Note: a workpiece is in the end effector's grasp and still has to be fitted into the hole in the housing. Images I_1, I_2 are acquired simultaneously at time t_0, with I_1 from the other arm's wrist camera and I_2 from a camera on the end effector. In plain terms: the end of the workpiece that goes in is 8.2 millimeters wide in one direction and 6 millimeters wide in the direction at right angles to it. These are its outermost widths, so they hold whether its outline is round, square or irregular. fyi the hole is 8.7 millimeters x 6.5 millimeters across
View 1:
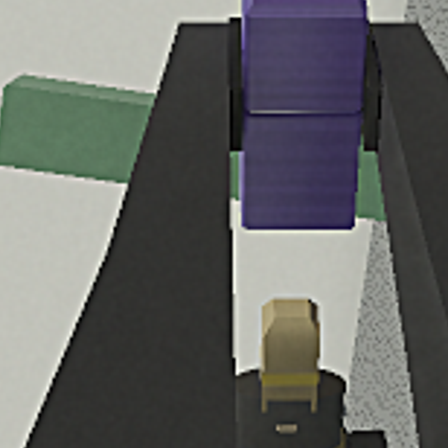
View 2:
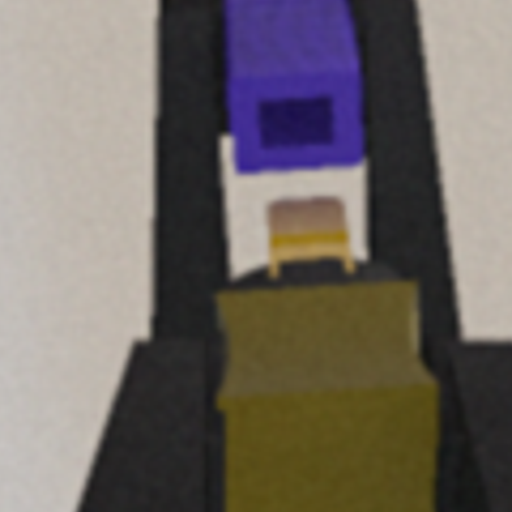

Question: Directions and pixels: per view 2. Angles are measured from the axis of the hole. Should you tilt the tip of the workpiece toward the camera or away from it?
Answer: toward
